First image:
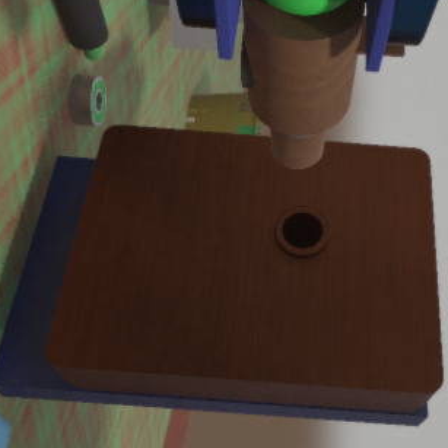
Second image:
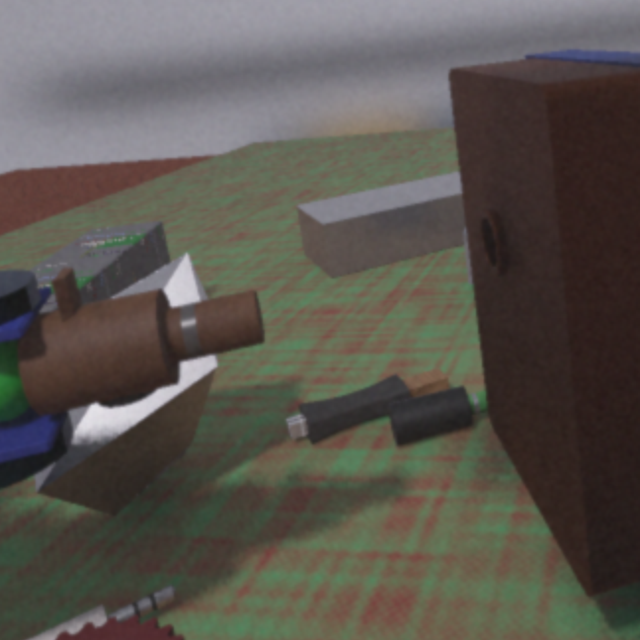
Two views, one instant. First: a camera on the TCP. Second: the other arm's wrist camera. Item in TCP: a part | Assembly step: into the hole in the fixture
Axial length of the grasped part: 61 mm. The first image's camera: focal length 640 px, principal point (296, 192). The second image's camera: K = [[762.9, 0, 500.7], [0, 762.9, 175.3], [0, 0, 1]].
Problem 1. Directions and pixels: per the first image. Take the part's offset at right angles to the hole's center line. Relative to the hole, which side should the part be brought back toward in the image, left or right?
Right
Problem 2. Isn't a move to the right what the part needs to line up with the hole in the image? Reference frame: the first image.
Yes
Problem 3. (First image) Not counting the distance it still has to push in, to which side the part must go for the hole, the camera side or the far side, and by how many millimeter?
To the far side, 8 mm.
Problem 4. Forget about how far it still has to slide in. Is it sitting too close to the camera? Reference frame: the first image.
Yes
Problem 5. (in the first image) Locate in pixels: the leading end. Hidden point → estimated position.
(297, 148)
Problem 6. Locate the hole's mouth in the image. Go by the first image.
(302, 229)
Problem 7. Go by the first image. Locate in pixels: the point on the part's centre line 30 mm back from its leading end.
(302, 34)
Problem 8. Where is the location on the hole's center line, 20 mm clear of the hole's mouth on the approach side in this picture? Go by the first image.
(307, 189)
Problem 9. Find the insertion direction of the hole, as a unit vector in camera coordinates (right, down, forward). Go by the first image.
[-0.05, 0.52, 0.85]
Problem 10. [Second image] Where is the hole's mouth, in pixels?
(488, 242)
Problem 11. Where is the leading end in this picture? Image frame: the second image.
(259, 316)
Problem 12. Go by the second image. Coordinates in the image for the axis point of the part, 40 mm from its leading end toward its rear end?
(23, 368)
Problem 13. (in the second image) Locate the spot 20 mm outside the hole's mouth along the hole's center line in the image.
(395, 260)
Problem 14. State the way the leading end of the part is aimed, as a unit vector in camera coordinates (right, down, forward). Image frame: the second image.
[0.95, -0.18, 0.25]
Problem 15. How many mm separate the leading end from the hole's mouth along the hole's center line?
47 mm
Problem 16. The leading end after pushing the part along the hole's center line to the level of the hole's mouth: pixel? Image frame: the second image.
(500, 268)
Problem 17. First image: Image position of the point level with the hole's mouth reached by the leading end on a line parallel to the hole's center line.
(287, 254)
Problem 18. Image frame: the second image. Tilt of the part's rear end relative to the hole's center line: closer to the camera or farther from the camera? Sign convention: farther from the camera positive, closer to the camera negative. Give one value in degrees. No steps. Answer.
0.6
